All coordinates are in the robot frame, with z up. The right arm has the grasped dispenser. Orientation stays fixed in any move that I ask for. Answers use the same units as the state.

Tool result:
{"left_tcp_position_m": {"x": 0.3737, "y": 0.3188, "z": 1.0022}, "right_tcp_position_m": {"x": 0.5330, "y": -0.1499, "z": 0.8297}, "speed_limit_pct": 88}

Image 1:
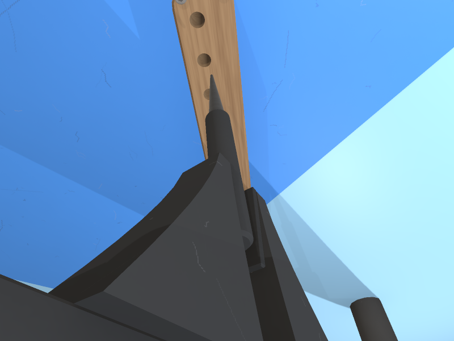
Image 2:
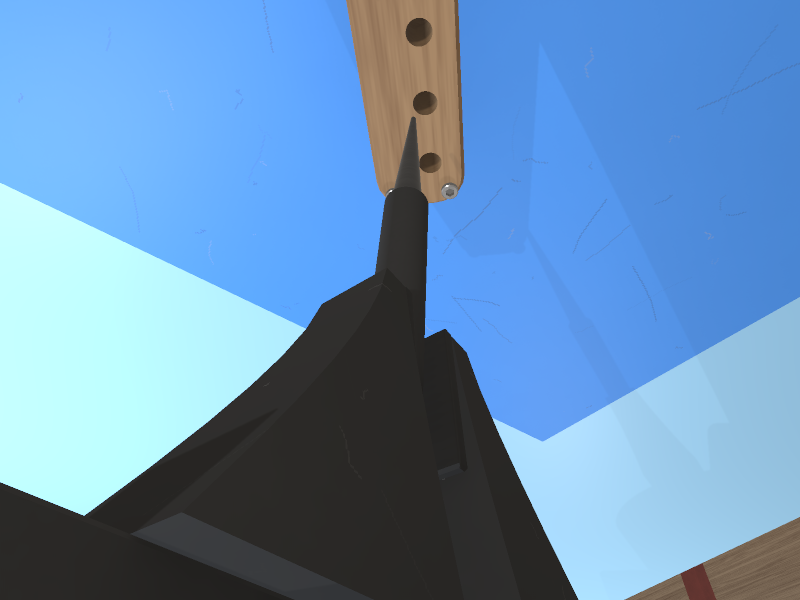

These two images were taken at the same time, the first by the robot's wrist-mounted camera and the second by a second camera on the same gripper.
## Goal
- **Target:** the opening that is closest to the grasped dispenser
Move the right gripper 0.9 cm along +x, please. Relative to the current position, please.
{"x": 0.0090, "y": 0.0000, "z": 0.0000}
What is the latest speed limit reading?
88%
